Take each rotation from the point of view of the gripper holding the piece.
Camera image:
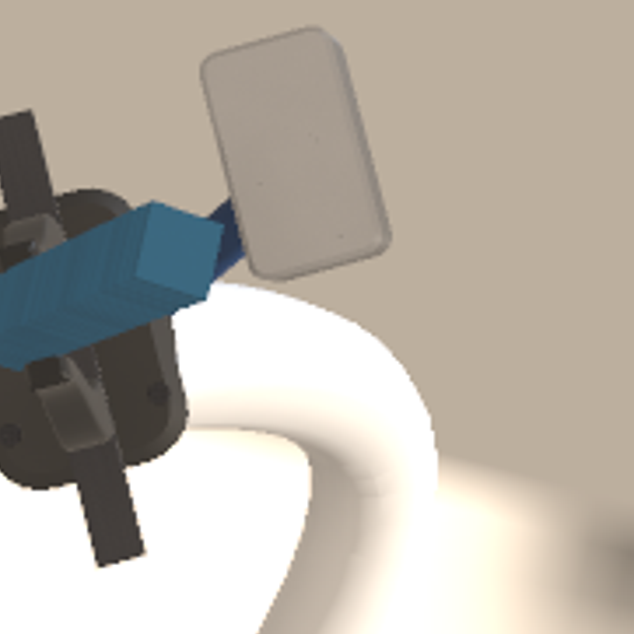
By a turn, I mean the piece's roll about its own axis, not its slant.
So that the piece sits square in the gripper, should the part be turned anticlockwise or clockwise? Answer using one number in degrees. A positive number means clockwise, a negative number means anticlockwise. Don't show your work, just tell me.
29

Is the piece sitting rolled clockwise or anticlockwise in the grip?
Anticlockwise
